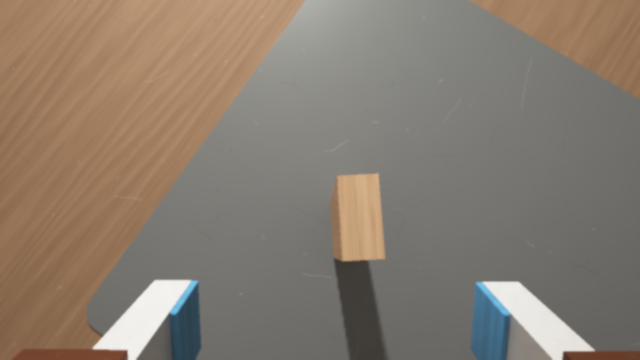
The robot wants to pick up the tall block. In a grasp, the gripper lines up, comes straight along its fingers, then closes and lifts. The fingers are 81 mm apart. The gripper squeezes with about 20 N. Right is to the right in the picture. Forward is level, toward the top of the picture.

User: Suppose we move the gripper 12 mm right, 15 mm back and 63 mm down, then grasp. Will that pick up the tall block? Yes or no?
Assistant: No
